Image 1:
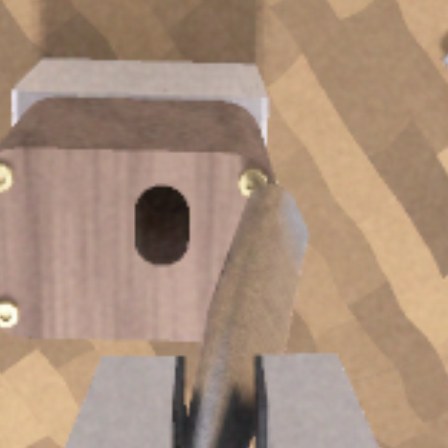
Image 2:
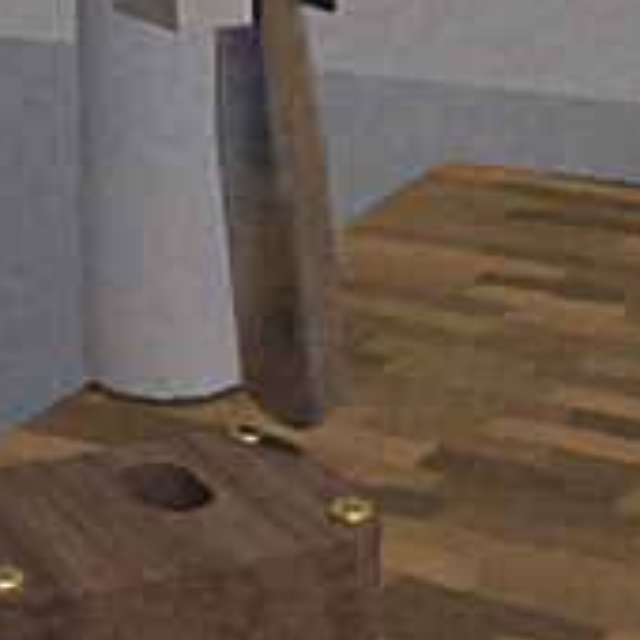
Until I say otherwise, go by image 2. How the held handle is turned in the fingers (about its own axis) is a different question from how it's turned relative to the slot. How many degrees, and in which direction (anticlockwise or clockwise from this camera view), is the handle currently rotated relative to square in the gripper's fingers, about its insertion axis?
25°, anticlockwise

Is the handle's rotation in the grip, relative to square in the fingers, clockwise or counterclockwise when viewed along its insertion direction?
Counterclockwise

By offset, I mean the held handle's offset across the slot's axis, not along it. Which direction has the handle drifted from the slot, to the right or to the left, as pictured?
It has drifted to the right.

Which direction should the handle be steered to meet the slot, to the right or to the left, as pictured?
It should be steered to the left.

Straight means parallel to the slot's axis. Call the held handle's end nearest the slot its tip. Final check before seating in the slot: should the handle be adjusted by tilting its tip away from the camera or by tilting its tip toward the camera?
It should be adjusted by tilting its tip 13° toward the camera.

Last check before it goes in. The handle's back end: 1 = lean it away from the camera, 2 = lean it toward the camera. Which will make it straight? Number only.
1

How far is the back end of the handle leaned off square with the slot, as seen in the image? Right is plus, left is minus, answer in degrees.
-6°

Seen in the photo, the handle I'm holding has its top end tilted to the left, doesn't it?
Yes

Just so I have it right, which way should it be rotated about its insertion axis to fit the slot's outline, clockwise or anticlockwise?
Clockwise

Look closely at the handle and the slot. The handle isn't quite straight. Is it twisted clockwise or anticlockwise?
anticlockwise

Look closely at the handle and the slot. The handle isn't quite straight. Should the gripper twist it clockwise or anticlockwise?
clockwise

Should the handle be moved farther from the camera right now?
No

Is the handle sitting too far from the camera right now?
Yes
